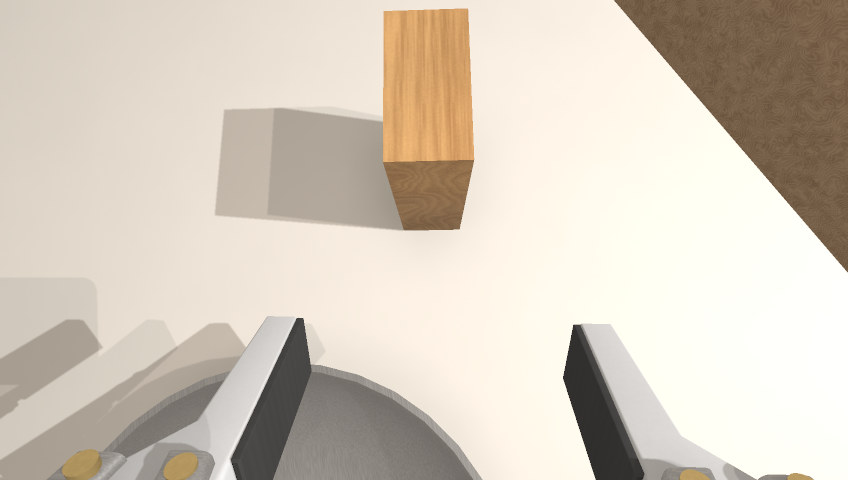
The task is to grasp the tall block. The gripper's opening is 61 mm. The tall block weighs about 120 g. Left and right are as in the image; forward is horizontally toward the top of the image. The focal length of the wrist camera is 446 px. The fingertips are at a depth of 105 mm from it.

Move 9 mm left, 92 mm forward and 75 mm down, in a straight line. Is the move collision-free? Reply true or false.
true

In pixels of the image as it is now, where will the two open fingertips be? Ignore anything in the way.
(346, 130) and (483, 131)

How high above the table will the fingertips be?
65 mm
